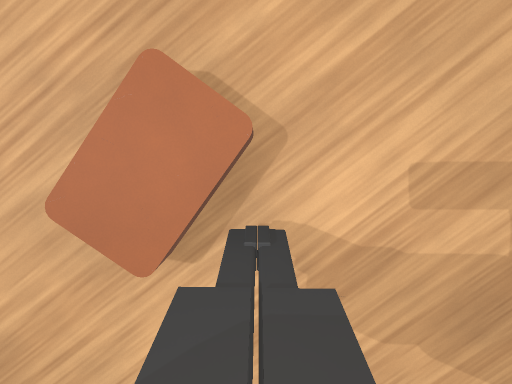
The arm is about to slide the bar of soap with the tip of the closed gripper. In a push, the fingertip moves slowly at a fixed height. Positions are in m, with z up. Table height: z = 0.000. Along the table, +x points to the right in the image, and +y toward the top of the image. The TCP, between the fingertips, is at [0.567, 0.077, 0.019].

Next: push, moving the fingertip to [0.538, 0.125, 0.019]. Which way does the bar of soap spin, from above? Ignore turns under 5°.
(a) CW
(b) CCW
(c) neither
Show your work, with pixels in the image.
The push goes from [257, 238] to [195, 138].
In the image, it goes mostly up.
The center of mass is at [157, 167].
The push's line passes right of the center of mass.
Pushing up, right of the center of mass, turns it counterclockwise.
Answer: b

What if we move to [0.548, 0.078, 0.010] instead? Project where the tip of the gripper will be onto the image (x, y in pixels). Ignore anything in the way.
[221, 231]

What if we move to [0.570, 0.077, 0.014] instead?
[263, 234]

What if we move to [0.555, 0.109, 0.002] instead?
[234, 170]

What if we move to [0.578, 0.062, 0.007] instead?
[276, 259]
